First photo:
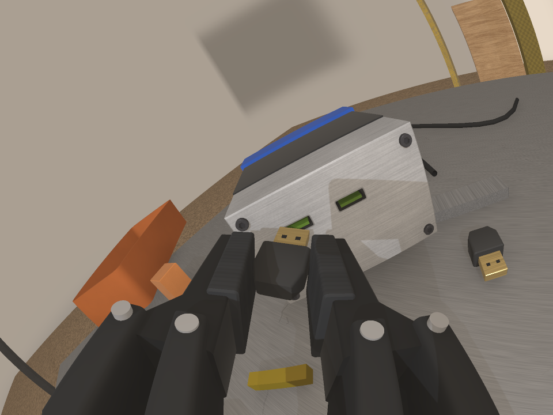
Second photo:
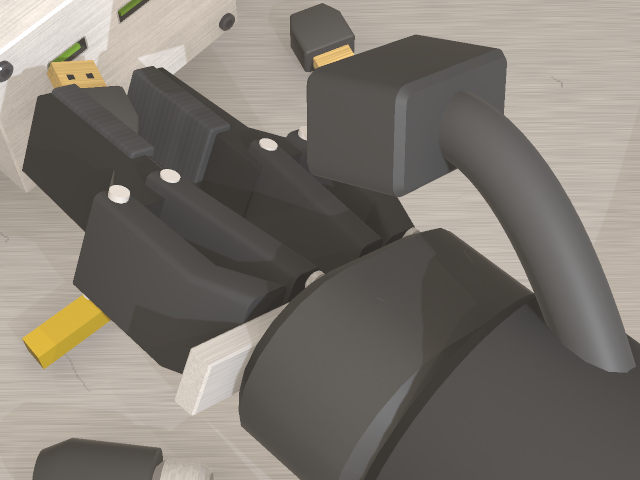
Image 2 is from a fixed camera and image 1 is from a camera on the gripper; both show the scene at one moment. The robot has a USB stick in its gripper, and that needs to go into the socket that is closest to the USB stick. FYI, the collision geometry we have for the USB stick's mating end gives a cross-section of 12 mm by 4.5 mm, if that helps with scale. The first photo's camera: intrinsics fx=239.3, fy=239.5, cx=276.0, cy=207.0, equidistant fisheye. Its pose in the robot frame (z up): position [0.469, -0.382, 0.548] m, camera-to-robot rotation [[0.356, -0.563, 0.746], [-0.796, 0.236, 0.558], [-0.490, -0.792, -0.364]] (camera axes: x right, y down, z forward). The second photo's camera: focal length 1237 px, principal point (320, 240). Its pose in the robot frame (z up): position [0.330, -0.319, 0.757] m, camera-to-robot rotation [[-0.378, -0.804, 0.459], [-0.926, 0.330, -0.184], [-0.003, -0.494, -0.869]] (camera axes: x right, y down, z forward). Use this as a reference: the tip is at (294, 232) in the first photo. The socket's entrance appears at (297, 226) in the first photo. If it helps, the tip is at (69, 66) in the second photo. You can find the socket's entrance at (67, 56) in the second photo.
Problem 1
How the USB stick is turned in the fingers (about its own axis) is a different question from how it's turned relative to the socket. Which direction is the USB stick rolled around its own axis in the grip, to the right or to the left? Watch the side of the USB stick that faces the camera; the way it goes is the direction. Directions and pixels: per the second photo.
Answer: Left
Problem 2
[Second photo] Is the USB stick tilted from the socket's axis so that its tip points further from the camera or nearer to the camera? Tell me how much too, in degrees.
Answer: 7 deg further
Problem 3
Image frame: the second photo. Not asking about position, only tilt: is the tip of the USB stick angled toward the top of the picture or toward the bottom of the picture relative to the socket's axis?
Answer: Up
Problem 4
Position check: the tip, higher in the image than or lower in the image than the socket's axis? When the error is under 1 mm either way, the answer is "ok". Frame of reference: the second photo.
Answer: Lower
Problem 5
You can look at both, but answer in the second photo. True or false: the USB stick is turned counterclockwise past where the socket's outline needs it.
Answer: False
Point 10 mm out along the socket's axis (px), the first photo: (300, 239)
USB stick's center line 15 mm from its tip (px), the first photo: (284, 259)
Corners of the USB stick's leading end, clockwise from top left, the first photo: (279, 226), (309, 229), (309, 238), (280, 234)
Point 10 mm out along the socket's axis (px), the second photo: (93, 77)
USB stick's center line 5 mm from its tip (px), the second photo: (77, 80)
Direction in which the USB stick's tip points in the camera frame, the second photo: [-0.45, -0.78, 0.43]
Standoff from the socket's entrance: 2.8 mm
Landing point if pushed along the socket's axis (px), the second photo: (62, 60)
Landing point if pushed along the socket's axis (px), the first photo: (294, 228)
